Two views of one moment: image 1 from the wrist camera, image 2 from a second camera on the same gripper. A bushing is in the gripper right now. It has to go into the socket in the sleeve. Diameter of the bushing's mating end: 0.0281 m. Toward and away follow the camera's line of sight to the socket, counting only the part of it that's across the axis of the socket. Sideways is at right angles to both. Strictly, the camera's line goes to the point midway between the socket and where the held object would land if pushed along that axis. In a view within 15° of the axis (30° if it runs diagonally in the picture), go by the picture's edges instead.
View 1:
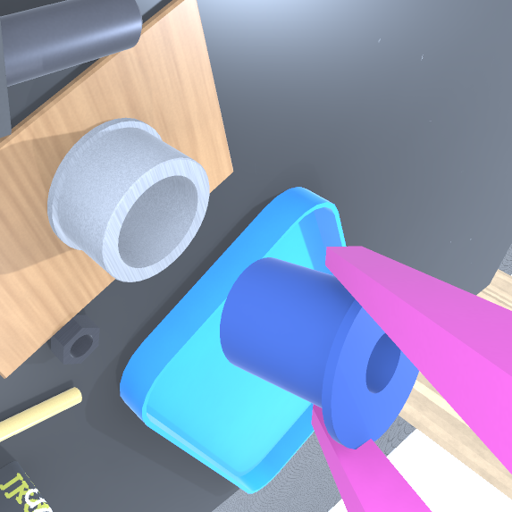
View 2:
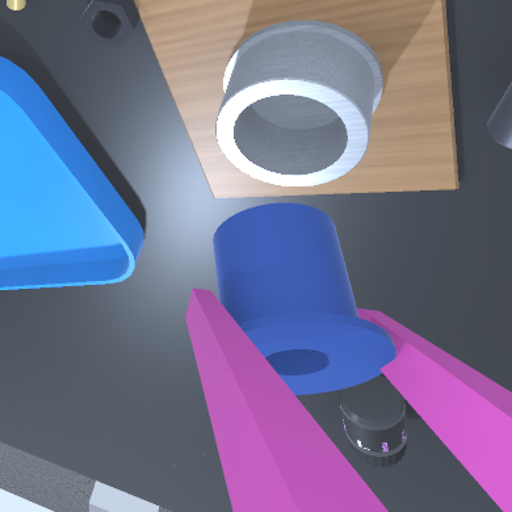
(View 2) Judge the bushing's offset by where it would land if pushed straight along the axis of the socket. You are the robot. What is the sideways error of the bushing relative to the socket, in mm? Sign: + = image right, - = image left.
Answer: +1 mm
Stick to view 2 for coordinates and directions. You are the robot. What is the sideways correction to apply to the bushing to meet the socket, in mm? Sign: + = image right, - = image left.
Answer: -1 mm
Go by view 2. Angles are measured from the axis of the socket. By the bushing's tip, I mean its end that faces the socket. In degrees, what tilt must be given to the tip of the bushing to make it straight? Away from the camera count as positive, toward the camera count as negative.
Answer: +4°
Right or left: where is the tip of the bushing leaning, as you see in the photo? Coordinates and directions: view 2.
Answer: left
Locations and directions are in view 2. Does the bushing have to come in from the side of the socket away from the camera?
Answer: No
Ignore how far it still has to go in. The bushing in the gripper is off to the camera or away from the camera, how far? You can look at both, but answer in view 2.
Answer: To the camera, 6 mm.
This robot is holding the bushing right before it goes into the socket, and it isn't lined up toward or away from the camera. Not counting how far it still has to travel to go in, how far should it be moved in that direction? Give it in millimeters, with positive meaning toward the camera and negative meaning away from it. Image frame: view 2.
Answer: -6 mm
